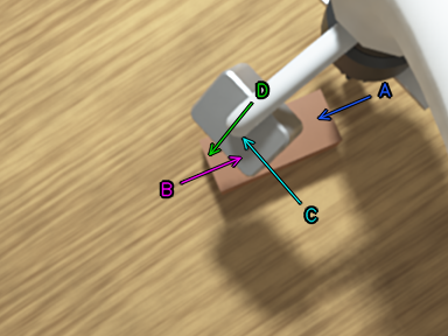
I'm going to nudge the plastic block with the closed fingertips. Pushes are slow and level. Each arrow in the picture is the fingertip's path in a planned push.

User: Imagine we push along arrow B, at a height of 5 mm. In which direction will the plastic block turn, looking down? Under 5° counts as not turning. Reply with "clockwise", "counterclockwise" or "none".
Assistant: none
